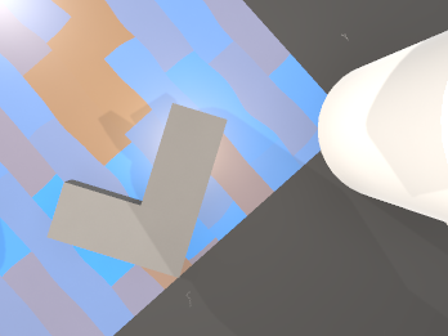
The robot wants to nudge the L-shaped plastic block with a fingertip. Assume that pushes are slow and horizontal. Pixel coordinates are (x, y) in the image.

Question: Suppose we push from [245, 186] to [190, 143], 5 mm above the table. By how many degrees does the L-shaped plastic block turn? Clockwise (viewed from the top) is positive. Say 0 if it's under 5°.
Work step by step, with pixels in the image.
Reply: In the image, it goes mostly left.
The center of mass is at [150, 198].
The push's line passes above the center of mass.
Pushing left, above the center of mass, turns it counterclockwise.
Answer: -23
